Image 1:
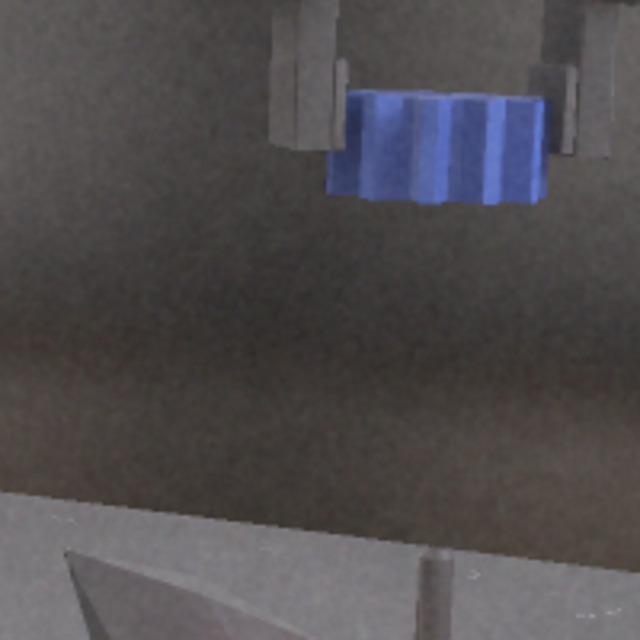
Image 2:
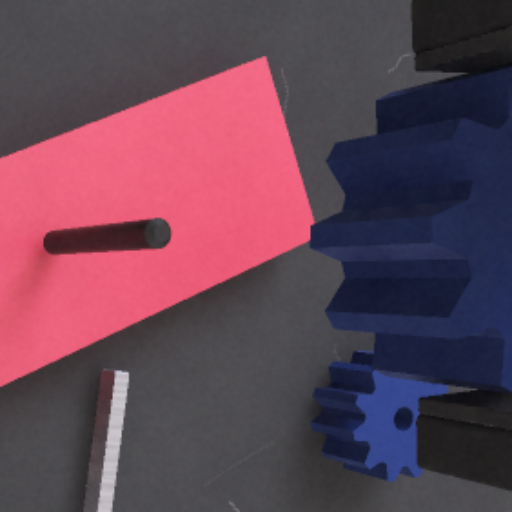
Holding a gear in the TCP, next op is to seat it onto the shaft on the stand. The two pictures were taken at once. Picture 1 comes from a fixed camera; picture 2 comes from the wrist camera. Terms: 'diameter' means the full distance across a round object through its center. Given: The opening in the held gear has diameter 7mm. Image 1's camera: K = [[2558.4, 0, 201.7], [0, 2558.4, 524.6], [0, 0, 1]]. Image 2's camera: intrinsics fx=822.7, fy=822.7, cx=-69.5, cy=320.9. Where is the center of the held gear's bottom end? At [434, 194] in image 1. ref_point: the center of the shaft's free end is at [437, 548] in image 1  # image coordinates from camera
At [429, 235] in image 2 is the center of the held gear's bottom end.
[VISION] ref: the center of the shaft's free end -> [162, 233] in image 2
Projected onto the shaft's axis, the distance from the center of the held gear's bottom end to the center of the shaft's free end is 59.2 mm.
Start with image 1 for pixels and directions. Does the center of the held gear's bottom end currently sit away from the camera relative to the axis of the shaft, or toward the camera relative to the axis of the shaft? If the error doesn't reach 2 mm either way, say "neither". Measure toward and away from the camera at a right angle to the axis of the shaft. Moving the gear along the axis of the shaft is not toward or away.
neither
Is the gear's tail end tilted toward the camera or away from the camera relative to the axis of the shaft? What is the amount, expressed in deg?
0°
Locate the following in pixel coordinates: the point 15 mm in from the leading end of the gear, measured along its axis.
[439, 102]
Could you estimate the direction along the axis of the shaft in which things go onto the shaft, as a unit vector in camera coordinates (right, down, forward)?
[-0.03, 0.98, 0.20]
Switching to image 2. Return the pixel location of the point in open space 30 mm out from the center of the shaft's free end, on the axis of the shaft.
[271, 223]
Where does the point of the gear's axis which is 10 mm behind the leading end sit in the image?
[509, 231]
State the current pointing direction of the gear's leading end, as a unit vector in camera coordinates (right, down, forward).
[-0.31, -0.05, 0.95]
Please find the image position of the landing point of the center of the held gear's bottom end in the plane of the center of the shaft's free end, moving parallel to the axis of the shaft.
[156, 250]
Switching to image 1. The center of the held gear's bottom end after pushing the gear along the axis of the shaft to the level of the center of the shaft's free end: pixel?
[416, 546]
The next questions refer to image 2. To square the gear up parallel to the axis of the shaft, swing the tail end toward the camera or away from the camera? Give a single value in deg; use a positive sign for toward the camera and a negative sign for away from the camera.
0
